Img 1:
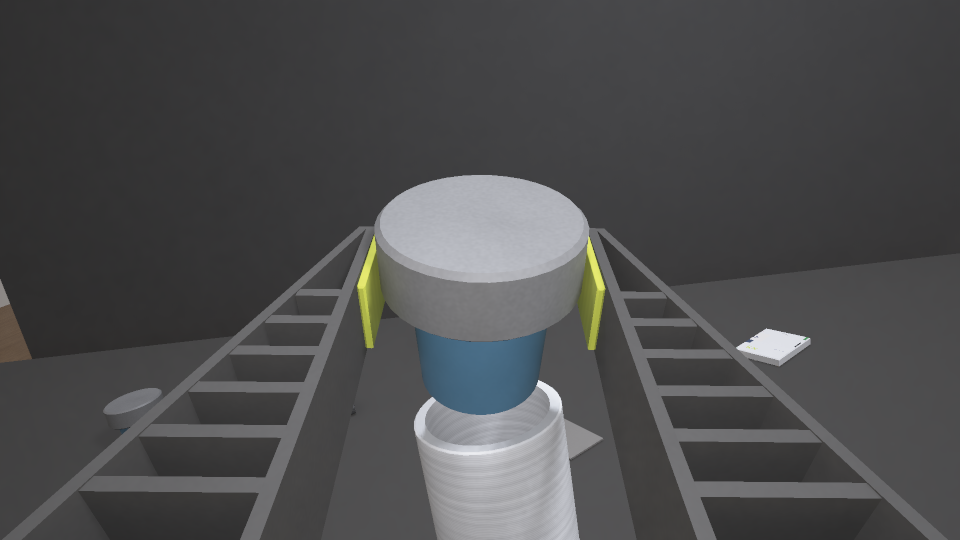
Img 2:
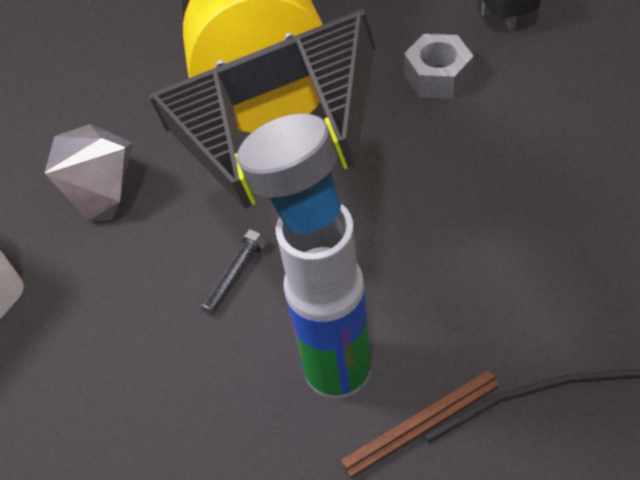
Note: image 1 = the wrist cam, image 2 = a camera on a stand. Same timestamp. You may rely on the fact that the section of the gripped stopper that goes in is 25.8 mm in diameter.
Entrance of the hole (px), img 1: (487, 408)
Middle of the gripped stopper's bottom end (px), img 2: (312, 213)
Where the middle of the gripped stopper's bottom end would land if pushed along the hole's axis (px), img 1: (487, 408)
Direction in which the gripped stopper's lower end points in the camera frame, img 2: [0.31, 0.74, 0.59]
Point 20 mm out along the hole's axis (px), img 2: (309, 196)
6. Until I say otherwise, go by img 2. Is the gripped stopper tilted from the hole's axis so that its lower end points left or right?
Right
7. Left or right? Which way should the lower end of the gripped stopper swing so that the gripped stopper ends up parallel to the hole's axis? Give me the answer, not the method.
Left
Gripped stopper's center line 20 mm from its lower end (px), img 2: (295, 173)
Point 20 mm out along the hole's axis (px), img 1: (472, 319)
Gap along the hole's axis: 9.0 mm
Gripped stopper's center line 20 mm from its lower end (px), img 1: (481, 290)
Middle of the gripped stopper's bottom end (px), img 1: (480, 369)
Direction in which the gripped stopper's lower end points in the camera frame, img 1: [-0.01, 0.83, 0.56]
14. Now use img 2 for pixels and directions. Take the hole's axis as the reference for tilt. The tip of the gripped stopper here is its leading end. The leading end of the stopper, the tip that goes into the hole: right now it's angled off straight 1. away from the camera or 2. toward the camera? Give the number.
2
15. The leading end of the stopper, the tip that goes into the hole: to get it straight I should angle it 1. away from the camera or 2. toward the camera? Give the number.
1
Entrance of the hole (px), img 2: (314, 226)
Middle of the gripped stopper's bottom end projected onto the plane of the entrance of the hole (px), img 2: (314, 226)
